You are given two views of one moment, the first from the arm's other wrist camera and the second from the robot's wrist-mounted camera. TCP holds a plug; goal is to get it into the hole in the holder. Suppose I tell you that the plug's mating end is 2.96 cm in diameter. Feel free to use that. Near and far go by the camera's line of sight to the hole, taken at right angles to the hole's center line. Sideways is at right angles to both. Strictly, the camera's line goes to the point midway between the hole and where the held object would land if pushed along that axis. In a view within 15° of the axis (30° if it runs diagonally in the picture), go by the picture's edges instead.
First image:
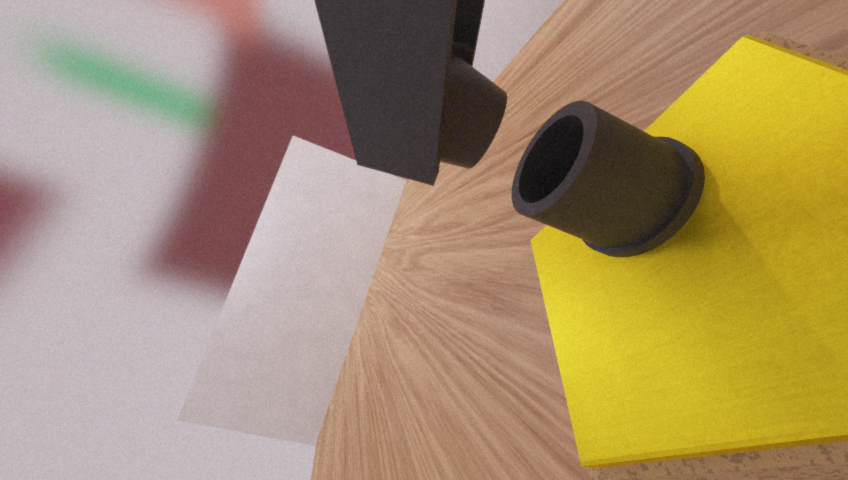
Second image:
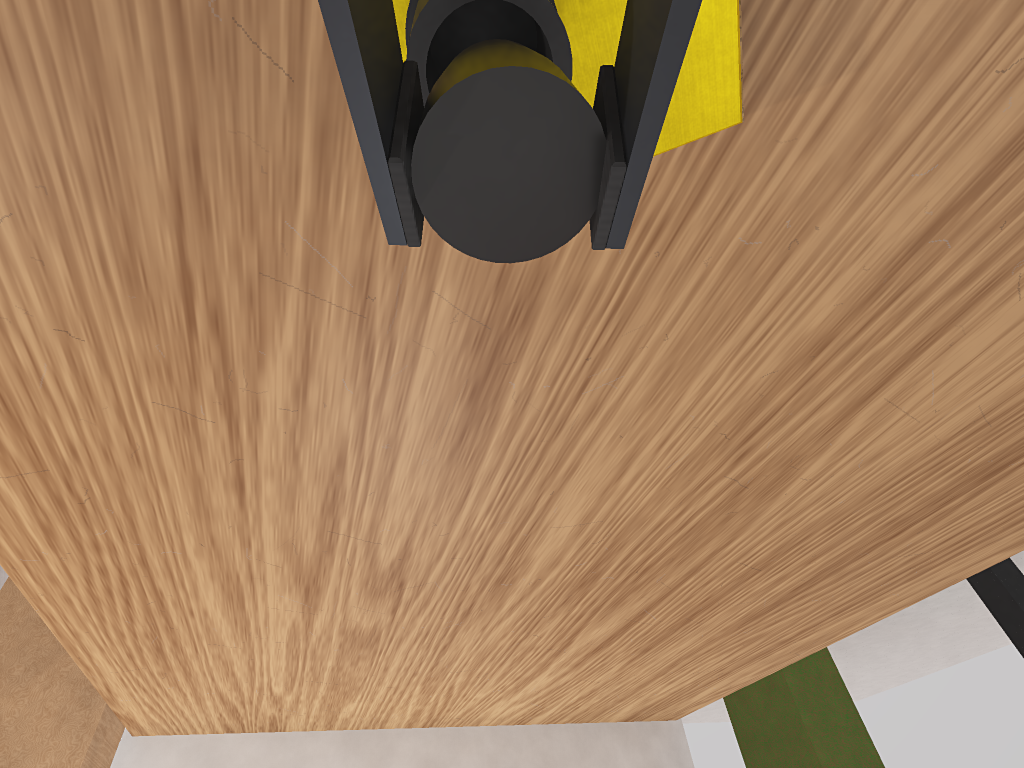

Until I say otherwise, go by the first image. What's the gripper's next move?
It's lined up and straight, so slide it straight in.
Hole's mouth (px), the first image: (546, 160)
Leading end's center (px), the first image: (484, 131)
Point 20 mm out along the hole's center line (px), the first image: (494, 135)
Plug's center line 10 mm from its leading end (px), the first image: (455, 118)
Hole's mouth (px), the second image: (490, 77)
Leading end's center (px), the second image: (497, 110)
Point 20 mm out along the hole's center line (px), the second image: (496, 105)
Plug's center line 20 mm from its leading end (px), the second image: (505, 149)
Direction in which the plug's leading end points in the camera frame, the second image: [-0.09, -0.71, 0.70]
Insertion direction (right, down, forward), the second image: [-0.09, -0.71, 0.70]
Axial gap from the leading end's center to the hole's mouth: 24 mm
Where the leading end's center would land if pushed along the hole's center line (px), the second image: (490, 76)
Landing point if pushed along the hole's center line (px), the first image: (547, 160)
